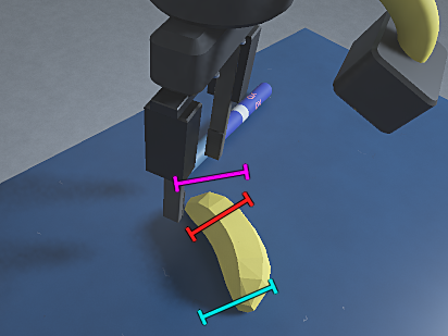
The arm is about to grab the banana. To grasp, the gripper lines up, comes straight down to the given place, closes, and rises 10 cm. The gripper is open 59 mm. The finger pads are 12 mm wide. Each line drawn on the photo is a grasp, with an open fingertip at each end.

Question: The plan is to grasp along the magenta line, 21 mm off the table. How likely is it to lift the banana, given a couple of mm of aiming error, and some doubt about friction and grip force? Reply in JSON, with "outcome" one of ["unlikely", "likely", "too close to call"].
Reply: {"outcome": "unlikely"}
